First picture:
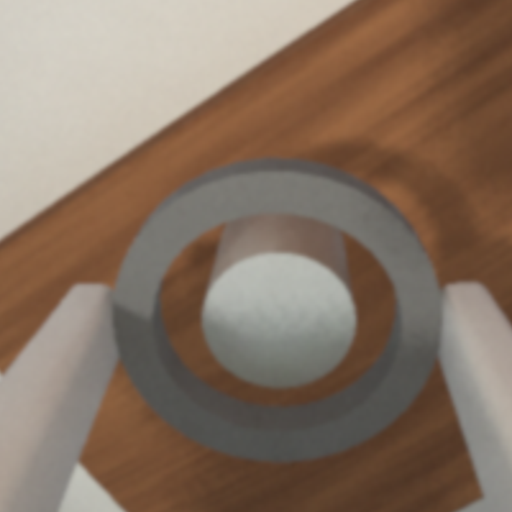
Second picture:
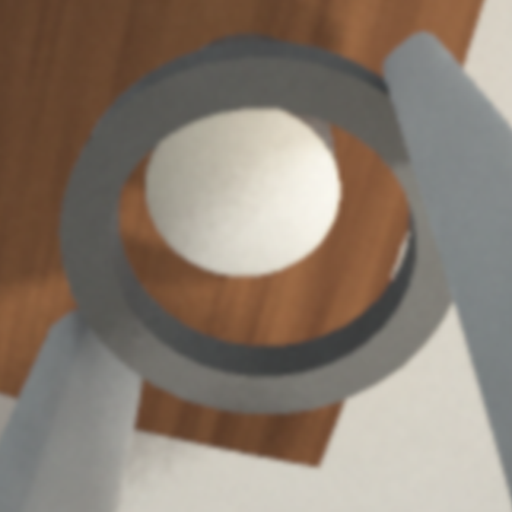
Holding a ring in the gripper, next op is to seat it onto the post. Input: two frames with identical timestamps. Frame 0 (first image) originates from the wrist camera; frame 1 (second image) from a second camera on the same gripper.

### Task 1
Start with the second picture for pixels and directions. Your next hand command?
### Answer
It's lined up and straight, so slide it straight on.
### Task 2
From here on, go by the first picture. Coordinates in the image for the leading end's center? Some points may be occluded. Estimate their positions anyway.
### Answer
(277, 308)
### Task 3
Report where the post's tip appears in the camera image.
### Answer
(278, 323)
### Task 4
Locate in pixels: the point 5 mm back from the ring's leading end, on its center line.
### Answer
(276, 326)
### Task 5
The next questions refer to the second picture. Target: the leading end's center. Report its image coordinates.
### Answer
(263, 225)
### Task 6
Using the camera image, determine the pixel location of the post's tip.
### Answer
(241, 192)
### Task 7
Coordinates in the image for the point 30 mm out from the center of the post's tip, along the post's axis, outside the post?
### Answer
(229, 357)
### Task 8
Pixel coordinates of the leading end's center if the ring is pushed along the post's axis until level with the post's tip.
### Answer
(263, 214)
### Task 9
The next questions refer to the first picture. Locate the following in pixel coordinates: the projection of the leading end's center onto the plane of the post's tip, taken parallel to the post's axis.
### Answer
(278, 299)
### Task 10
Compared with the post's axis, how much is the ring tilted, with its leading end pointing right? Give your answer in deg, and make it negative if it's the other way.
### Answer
0.1
